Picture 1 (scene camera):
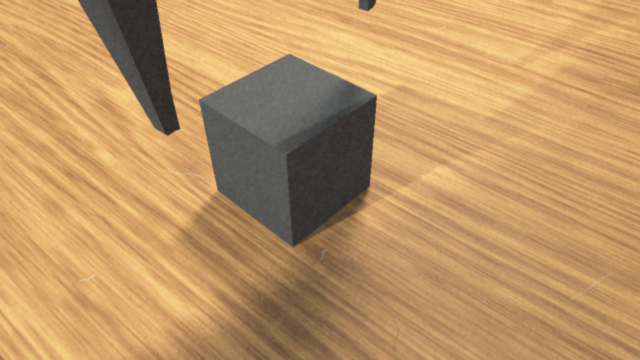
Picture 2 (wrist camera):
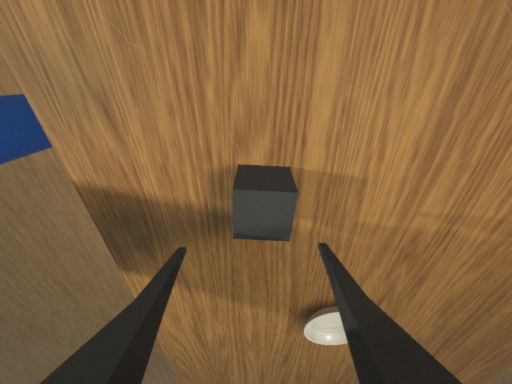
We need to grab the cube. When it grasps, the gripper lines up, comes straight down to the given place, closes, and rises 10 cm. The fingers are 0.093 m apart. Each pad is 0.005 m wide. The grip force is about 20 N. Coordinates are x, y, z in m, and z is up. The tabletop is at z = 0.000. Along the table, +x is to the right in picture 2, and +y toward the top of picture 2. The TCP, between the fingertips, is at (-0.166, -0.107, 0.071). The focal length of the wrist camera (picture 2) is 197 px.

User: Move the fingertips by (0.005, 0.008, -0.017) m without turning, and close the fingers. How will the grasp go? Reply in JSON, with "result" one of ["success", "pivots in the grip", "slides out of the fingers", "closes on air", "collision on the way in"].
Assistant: {"result": "closes on air"}

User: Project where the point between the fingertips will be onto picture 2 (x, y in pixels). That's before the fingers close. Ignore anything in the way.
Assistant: (258, 222)

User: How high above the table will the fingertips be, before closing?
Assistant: 0.054 m

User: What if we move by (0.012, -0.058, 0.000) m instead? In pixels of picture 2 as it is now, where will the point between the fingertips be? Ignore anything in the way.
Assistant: (265, 296)

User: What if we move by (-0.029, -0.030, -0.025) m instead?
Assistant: (220, 250)

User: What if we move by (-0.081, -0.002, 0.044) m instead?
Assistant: (92, 310)

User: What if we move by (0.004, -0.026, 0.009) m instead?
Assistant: (257, 281)
